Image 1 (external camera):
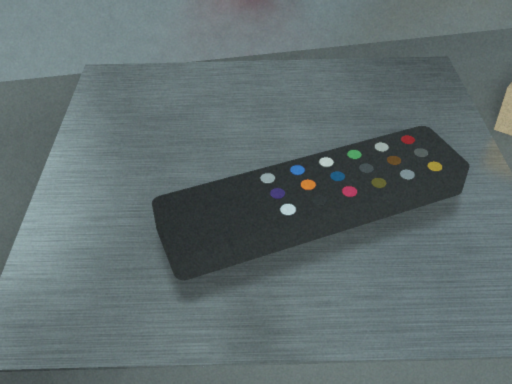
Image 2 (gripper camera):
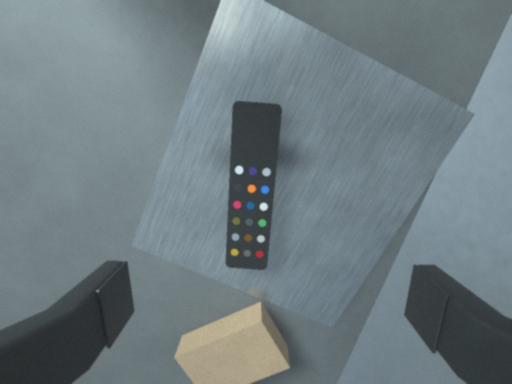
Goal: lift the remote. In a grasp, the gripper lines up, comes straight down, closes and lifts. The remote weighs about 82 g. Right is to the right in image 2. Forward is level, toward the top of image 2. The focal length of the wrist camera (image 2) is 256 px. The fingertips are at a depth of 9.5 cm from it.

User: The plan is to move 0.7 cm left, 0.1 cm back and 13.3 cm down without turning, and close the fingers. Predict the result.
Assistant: The fingers miss it, and close on air.

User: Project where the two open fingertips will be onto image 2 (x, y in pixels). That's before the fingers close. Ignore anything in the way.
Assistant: (197, 192) and (314, 193)
